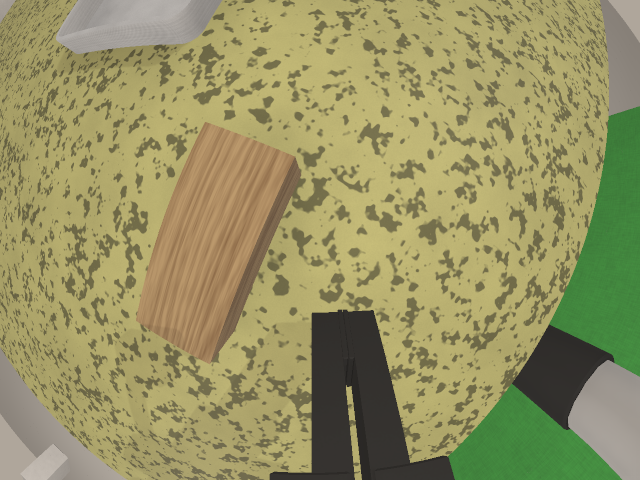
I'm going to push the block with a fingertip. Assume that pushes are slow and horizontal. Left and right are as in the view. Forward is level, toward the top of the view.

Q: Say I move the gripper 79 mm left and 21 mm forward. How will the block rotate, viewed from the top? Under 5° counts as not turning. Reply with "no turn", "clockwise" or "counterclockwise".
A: clockwise
